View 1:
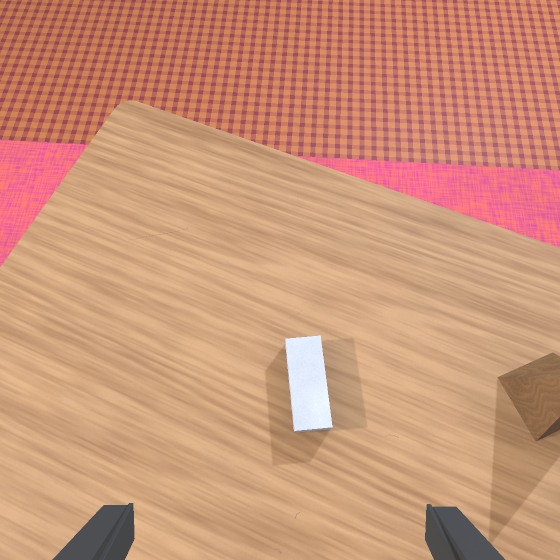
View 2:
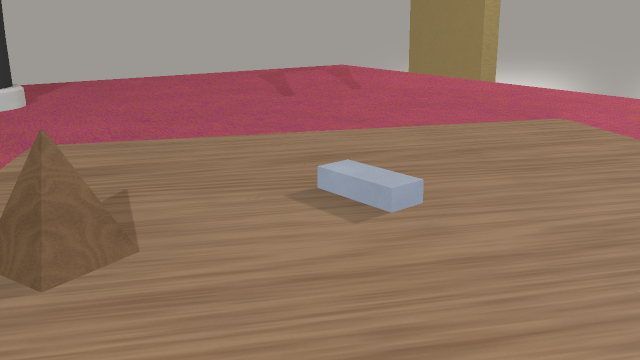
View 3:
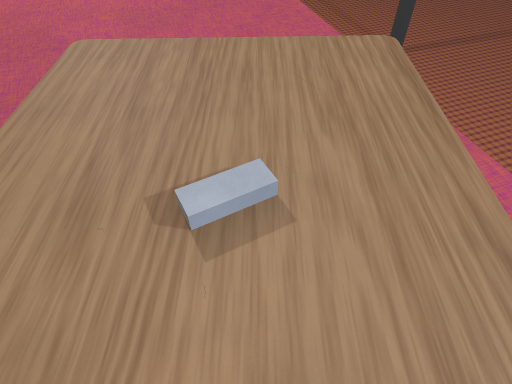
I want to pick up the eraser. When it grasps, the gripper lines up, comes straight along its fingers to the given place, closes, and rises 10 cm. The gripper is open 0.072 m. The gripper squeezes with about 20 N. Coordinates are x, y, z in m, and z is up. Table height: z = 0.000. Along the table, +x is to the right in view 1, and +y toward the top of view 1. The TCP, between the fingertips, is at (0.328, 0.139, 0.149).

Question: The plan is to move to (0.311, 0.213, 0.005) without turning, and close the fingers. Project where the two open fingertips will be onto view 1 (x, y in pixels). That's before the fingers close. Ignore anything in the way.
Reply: (190, 360) and (312, 361)

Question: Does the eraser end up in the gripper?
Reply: No.
